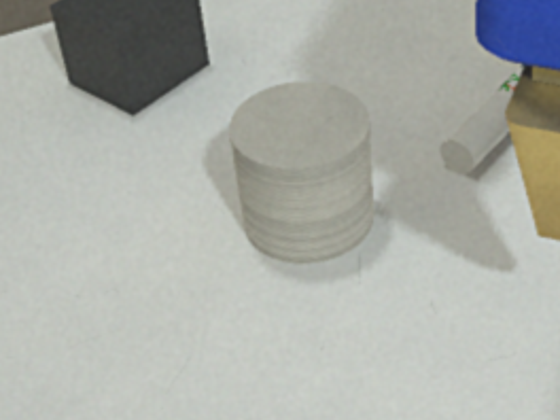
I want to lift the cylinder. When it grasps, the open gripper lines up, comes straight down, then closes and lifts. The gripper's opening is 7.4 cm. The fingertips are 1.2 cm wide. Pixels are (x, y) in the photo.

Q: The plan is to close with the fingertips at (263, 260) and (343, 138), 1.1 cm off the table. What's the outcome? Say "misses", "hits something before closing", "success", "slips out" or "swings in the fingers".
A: success
